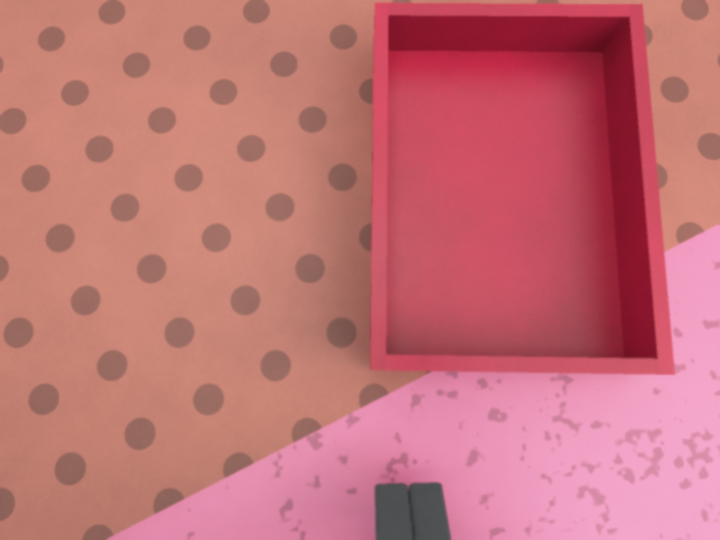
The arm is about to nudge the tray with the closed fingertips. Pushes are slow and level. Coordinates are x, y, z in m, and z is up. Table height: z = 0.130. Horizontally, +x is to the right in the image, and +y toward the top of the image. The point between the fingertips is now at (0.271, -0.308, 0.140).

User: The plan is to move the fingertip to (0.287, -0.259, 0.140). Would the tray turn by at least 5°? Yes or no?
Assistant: No

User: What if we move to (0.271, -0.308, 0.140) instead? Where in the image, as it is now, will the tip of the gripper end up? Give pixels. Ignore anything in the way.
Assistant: (407, 507)

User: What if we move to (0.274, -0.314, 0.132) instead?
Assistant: (416, 522)
